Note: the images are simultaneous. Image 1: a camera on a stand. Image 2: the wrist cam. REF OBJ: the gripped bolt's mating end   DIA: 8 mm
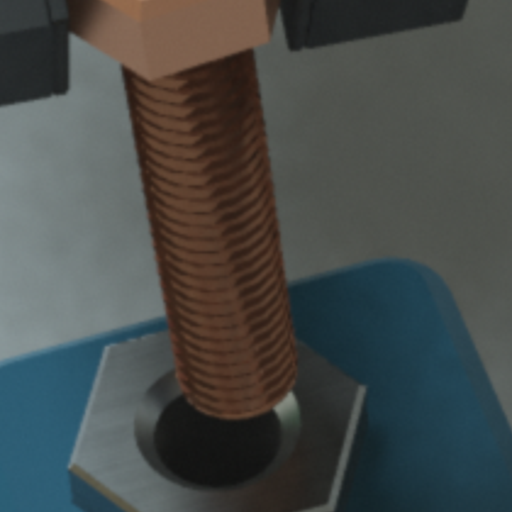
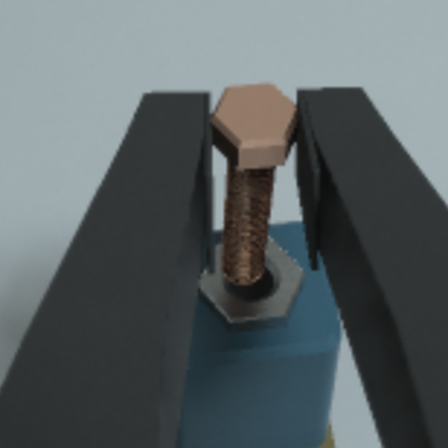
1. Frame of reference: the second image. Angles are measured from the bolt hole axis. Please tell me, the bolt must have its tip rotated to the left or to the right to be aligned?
To the right.
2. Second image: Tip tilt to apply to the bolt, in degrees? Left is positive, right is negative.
-2.7°
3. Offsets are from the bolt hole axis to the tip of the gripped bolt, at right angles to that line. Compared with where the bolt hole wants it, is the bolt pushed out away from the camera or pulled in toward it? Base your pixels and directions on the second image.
Pulled in
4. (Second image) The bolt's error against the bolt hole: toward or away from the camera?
Toward
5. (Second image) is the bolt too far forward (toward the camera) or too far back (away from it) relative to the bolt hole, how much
too far forward, 0.6 mm
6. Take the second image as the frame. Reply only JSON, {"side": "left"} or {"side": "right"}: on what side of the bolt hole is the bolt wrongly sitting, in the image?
{"side": "left"}
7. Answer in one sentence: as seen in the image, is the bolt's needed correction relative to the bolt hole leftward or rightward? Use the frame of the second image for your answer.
Its needed correction is rightward.
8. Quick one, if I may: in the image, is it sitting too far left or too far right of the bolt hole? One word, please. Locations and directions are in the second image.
left
